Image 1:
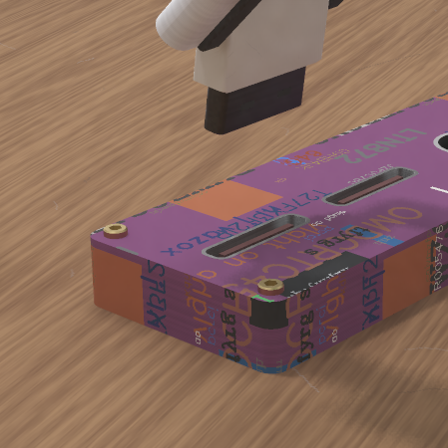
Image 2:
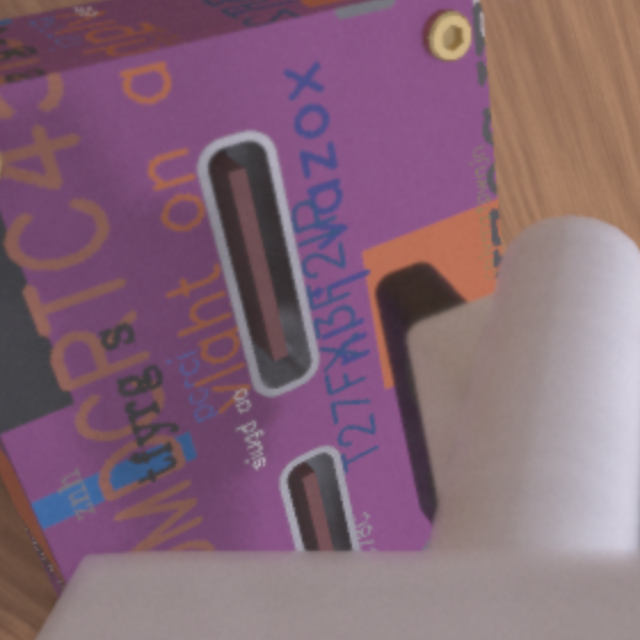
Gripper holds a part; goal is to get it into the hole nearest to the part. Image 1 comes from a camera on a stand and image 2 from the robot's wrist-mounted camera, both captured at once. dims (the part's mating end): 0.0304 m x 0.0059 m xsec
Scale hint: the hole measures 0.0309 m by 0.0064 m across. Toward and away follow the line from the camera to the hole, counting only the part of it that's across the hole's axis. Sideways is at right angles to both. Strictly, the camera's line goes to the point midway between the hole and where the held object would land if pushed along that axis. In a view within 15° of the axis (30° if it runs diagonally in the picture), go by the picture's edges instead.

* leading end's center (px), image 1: (253, 116)
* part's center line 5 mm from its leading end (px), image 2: (450, 425)
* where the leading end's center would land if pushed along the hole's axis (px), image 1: (255, 232)
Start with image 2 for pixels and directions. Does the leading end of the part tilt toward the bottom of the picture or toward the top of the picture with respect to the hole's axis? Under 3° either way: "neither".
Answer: up
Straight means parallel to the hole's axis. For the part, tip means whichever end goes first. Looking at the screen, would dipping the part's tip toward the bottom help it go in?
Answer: Yes
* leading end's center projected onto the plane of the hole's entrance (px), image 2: (279, 276)
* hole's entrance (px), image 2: (263, 272)
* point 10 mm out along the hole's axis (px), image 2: (309, 310)
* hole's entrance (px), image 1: (257, 235)
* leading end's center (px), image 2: (426, 396)
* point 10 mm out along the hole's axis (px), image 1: (256, 196)
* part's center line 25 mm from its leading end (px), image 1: (265, 13)
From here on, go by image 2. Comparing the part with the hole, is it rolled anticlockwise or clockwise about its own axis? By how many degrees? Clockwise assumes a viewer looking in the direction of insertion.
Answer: anticlockwise, 3°
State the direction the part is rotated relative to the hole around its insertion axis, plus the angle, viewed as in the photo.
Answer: counterclockwise, 3°
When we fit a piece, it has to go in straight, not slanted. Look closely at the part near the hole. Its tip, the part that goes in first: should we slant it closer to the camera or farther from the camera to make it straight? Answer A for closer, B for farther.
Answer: A
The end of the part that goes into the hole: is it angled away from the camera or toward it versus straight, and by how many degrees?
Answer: Away from the camera, 3°
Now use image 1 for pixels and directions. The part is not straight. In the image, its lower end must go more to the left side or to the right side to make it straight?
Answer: right
